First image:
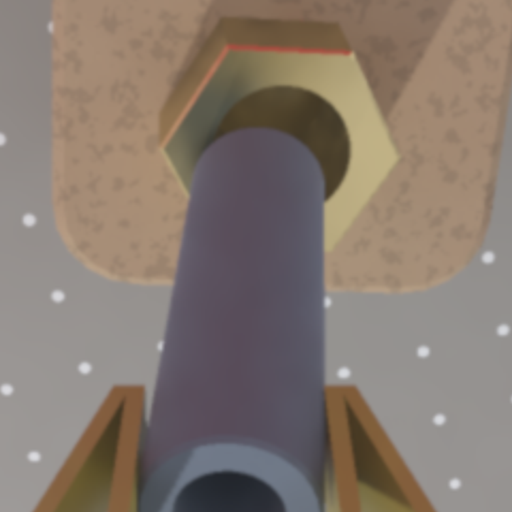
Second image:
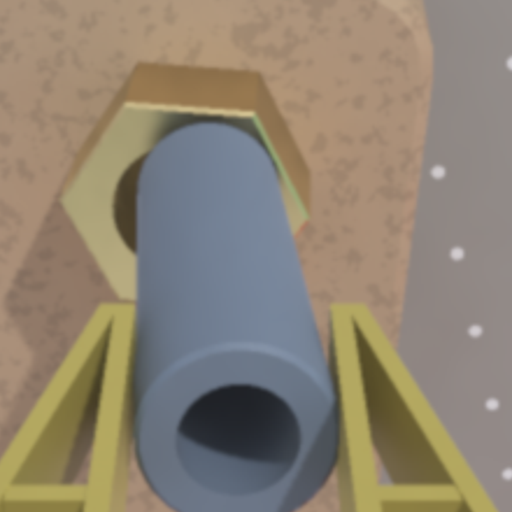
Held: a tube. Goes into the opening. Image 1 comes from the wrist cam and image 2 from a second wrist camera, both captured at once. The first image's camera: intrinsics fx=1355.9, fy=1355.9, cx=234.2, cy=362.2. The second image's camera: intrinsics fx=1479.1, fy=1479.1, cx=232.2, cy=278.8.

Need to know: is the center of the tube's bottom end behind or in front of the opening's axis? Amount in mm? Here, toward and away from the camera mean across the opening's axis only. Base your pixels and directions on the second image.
in front, 4.0 mm
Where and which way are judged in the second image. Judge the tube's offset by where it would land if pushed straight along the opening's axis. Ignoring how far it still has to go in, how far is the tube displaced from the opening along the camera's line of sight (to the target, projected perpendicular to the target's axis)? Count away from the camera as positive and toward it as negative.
-4.0 mm
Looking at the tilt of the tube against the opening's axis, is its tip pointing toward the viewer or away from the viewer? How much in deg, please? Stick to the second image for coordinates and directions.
away, 7°
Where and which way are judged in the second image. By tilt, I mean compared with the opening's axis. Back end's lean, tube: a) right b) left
a
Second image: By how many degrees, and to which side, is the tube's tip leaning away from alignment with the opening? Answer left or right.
5 degrees, left
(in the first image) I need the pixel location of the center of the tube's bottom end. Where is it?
(257, 189)
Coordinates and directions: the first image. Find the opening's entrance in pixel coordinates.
(281, 153)
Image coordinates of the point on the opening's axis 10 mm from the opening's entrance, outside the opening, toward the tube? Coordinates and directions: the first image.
(289, 183)
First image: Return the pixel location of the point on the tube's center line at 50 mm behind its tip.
(235, 447)
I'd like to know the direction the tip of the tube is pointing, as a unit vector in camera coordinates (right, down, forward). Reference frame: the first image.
[0.05, -0.55, 0.83]
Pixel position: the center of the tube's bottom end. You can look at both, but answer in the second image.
(208, 191)
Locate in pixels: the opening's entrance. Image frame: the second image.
(184, 210)
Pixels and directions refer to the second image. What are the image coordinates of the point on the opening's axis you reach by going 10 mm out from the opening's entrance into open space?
(176, 250)
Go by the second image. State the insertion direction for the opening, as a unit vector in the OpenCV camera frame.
[0.05, -0.46, 0.89]
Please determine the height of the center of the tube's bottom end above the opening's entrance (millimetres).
2.2 mm
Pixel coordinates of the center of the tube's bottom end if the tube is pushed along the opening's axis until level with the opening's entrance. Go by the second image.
(209, 183)
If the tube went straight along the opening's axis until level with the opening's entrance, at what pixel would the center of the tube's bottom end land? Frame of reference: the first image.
(256, 182)
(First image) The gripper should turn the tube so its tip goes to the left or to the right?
So the tip goes to the left.
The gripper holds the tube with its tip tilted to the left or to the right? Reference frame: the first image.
The tip is tilted to the right.
